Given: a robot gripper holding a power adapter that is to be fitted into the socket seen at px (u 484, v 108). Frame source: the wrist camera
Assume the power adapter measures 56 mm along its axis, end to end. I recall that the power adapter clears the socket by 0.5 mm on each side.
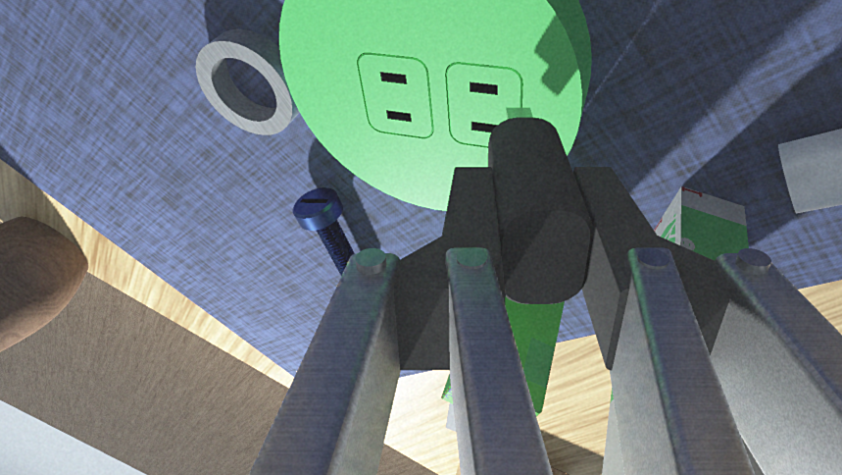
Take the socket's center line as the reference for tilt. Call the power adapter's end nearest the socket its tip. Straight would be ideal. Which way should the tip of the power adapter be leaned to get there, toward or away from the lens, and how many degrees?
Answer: Toward the lens, 16°
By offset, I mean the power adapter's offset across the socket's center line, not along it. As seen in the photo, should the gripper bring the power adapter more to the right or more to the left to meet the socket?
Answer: It should bring it more to the left.
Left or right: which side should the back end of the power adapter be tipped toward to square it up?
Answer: Left
